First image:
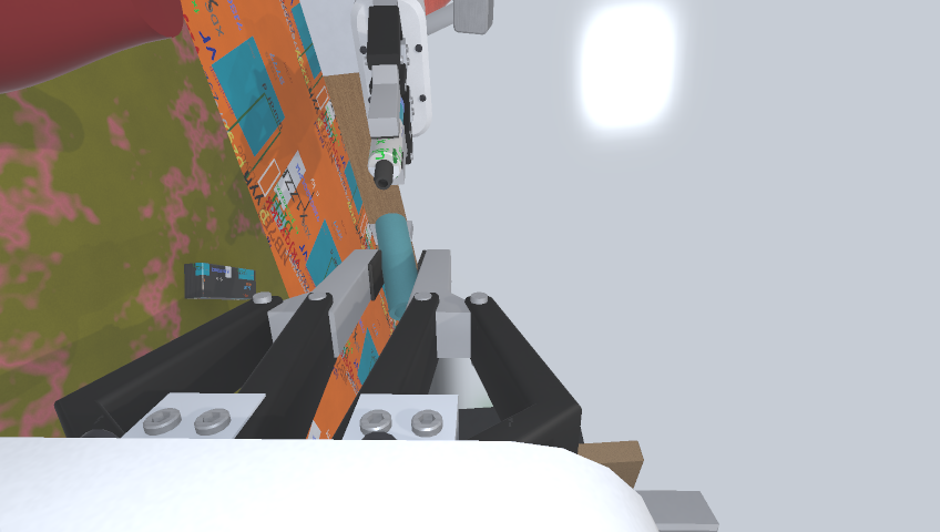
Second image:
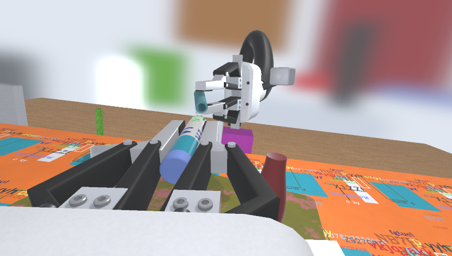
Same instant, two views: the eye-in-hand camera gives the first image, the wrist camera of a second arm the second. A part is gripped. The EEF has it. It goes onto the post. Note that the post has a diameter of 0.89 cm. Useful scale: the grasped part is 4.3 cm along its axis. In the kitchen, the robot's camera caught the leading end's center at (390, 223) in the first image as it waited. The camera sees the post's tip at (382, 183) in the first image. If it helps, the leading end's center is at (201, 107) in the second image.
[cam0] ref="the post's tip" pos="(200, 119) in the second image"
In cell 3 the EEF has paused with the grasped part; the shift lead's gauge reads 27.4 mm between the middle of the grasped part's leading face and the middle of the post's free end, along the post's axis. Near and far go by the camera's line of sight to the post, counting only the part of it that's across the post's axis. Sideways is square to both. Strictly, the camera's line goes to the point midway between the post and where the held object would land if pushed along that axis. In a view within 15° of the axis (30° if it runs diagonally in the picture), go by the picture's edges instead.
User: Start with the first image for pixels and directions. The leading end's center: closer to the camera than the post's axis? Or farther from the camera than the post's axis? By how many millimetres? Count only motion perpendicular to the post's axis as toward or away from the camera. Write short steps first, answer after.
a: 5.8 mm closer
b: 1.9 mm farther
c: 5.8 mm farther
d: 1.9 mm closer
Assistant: The first image: leading end at (390, 223), post at (382, 183)
The second image: leading end at (201, 107), post at (200, 119)
Let g be the gap along the axis, d the offset away from the first image's camera, and s the offset to the right in the first image
s ≈ 4.7 mm
In the first image it looks 16.1 mm out along the axis: 0.53 g + 0.85 d - 0.02 s = 16.1
In the second image it looks 11.5 mm out along the axis: 0.33 g - 0.58 d + 0.75 s = 11.5
Solving: g = 27.5 mm, d = 1.9 mm
Answer: b
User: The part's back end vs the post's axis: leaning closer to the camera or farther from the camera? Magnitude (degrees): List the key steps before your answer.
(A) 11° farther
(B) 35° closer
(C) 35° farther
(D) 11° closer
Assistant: If it were straight, the part would be seen about 37° from end-on
It's seen about 48° from end-on
Its back end leans 48 - 37 = 11° farther from the camera, so its leading end points closer to the camera
Answer: A
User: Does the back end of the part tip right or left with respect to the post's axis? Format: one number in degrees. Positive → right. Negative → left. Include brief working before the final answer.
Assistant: Leading end at (390, 223)
30 mm back along its center line: (401, 281)
If it were straight, that would be at (387, 272)
The difference has a component of 15.1 px right
At about 2.72 px/mm, that's 15.1 / 2.72 = 5.6 mm
Its back end leans asin(5.6 / 30) = 11° that way, so its leading end points left
Answer: 11
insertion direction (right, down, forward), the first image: [-0.10, -0.67, 0.73]
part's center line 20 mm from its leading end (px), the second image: (200, 100)
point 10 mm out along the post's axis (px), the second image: (202, 116)
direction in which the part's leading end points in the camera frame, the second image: [0.17, 0.47, -0.87]
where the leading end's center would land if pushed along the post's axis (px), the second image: (197, 114)
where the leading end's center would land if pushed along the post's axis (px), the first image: (393, 188)
